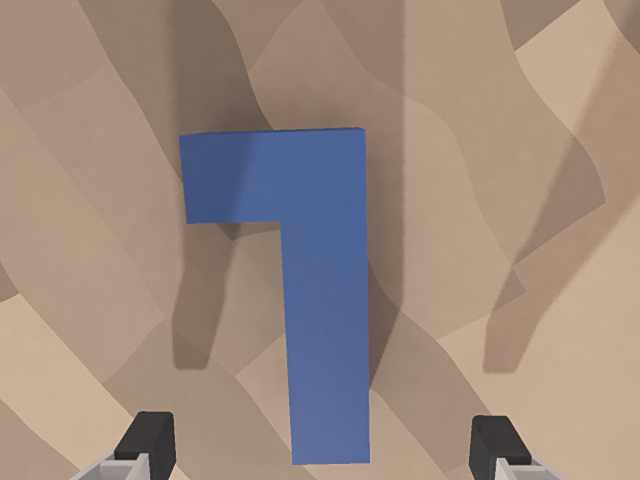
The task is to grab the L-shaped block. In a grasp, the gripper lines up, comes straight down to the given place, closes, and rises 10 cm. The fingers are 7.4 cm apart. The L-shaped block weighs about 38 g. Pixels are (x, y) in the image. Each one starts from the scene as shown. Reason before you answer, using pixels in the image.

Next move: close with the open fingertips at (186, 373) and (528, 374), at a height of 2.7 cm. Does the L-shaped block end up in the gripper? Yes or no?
Way in: clear.
Between the pads: nothing. They close 0.3 cm short of it.
Answer: No

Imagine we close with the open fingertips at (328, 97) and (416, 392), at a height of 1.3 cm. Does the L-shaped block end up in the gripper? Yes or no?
Way in: clear.
The fingers overlap it by 1.1 cm from their tips.
They meet a corner or a slope.
That's too steep for friction to hold.
Answer: No
